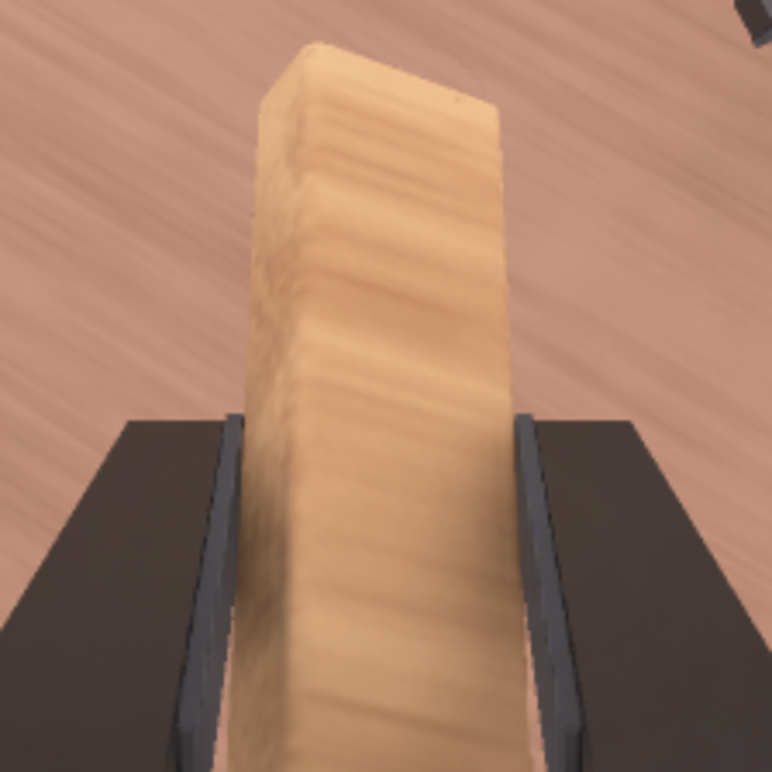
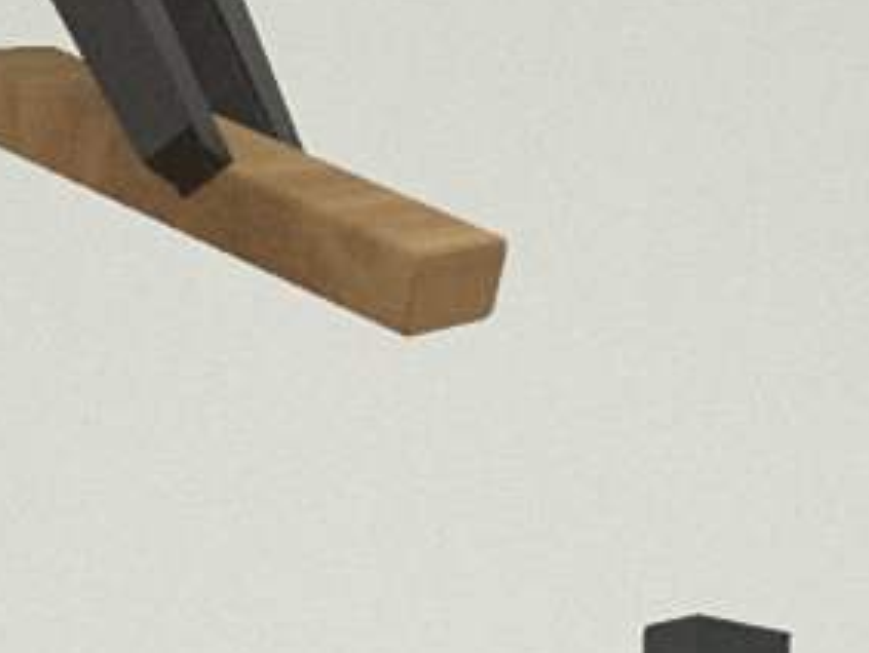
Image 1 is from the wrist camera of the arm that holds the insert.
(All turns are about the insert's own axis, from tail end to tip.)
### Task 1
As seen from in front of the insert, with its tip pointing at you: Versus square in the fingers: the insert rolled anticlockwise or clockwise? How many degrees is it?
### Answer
anticlockwise, 29°
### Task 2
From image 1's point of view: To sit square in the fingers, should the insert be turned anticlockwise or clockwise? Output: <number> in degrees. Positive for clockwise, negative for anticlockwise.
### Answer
-29
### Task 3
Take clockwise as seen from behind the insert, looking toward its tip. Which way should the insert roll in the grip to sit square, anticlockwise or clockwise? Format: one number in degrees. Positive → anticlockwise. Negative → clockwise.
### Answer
29
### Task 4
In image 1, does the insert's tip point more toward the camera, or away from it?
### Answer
away
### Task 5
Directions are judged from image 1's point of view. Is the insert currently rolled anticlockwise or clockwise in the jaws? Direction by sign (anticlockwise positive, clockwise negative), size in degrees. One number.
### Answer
-29
